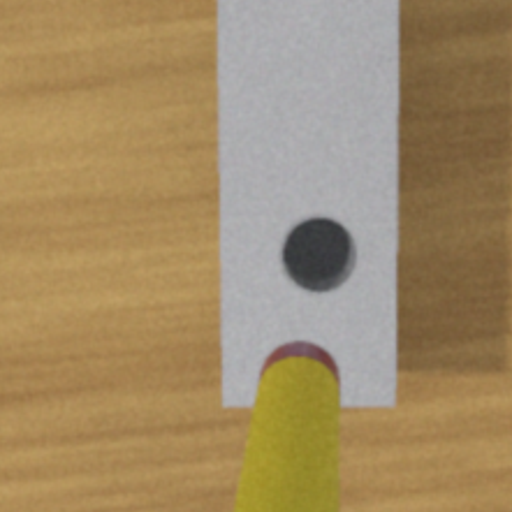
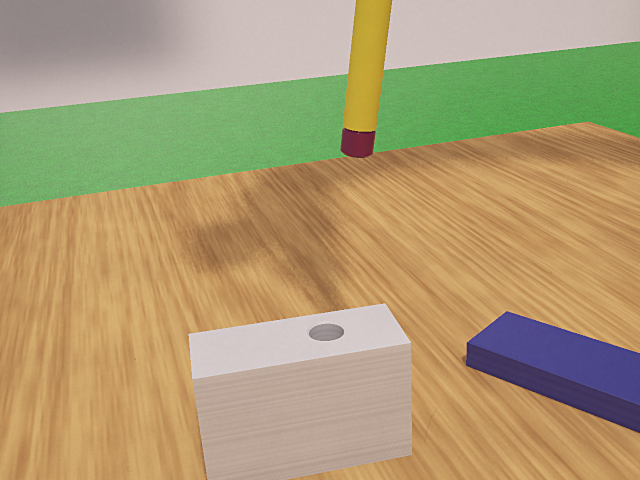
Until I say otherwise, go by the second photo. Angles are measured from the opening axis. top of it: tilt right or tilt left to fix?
left

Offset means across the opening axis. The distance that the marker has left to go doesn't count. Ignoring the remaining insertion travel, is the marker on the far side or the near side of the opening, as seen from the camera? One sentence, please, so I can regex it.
It is on the near side.

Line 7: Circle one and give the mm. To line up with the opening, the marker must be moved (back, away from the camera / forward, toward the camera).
Back, away from the camera, 2.0 mm

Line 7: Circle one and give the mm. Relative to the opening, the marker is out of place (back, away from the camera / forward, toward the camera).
Forward, toward the camera, 2.0 mm

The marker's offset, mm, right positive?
15.3 mm

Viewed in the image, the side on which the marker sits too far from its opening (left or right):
Right
